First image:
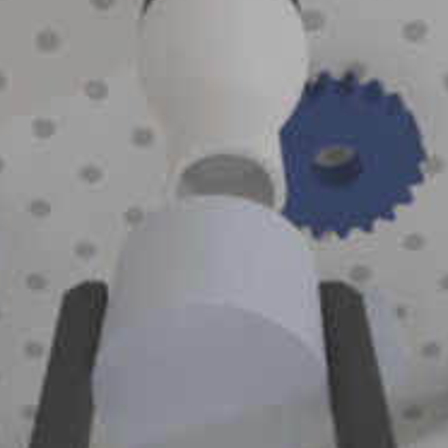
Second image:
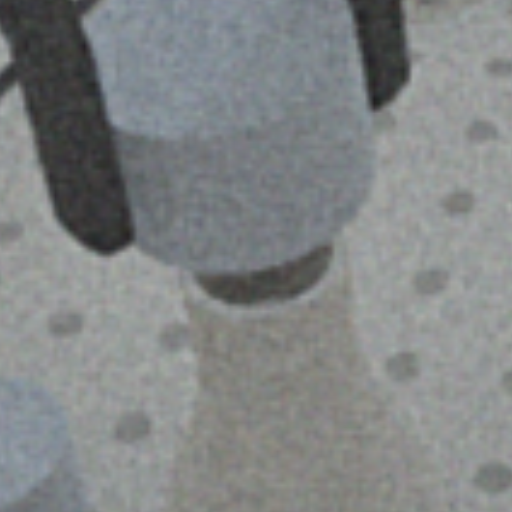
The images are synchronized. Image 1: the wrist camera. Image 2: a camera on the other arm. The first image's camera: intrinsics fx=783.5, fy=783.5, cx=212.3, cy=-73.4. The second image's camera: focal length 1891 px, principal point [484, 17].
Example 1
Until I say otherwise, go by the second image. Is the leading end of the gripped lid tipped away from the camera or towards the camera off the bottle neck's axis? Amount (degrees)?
away, 1°
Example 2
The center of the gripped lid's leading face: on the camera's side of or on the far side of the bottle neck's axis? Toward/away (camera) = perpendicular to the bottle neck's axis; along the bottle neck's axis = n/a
camera's side
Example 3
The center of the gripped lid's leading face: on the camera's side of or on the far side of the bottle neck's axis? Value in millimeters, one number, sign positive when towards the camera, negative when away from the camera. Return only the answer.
+2
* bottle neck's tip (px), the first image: [224, 195]
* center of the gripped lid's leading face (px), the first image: [216, 274]
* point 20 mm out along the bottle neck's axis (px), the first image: [228, 343]
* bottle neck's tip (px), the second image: [262, 257]
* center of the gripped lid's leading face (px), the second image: [245, 178]
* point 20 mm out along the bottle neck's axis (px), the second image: [227, 63]
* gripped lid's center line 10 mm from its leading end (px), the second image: [221, 80]
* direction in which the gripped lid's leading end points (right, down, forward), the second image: [0.10, 0.77, 0.63]
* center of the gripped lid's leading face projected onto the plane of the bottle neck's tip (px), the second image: [262, 273]
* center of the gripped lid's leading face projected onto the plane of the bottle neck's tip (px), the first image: [215, 206]
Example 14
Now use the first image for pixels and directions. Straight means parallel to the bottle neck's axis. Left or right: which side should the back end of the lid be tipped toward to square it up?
Right
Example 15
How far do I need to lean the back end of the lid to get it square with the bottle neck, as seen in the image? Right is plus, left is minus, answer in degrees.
3°
